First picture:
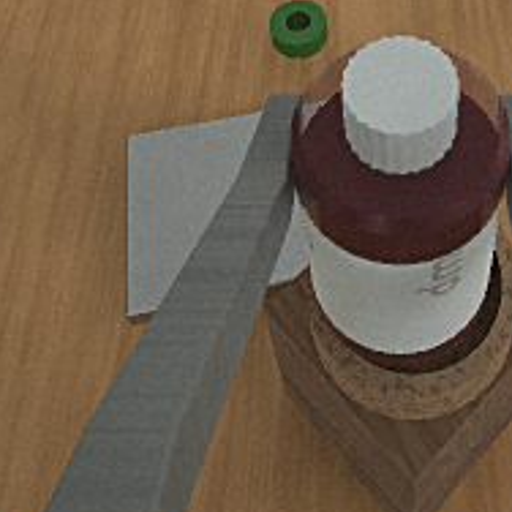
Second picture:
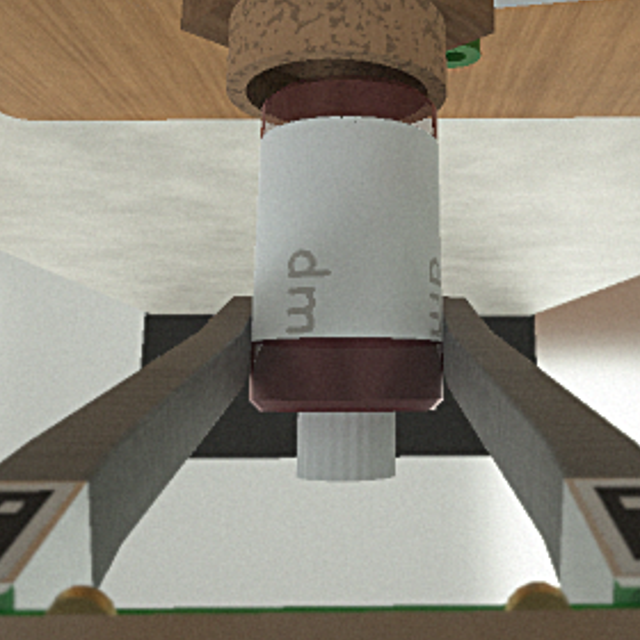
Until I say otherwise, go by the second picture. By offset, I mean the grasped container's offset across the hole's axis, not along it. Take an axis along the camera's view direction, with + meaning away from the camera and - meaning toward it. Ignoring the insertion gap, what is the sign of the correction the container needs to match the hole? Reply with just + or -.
+

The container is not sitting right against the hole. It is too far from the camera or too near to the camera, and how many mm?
Too near to the camera, by 1 mm.

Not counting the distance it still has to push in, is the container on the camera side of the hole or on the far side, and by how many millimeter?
On the camera side, 1 mm.

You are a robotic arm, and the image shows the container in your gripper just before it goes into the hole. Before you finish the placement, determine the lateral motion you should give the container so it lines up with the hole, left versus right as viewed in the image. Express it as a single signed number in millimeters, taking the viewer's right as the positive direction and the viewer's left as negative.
-3 mm

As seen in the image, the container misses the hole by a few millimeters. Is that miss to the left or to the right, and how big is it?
To the right, 3 mm
